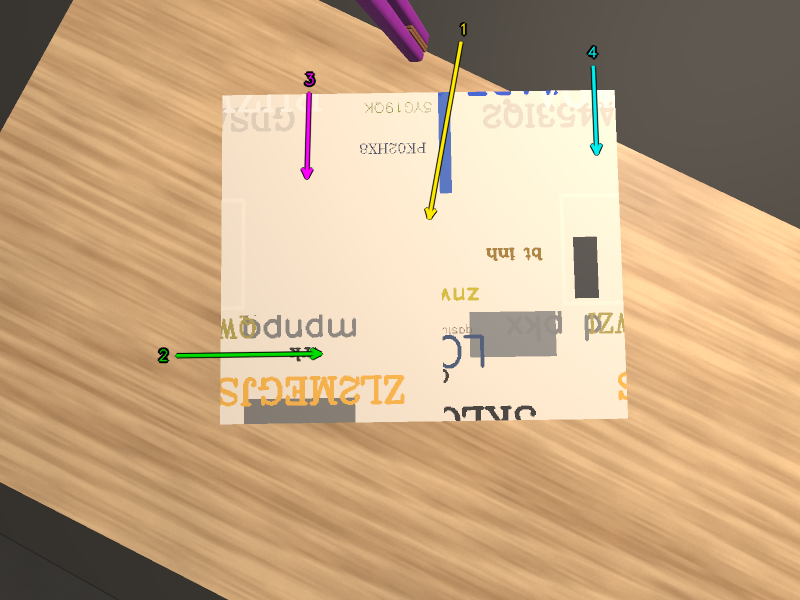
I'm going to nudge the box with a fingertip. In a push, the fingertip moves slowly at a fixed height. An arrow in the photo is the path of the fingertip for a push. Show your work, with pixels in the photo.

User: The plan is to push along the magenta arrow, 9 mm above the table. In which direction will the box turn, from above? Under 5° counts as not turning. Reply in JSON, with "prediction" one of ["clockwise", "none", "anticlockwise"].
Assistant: Center of mass: (419, 260)
Path: (309, 93) to (306, 177)
Looking along the push, its line passes 62 mm right of the center of mass.
Pushing on the right turns it counterclockwise.
Answer: {"prediction": "anticlockwise"}
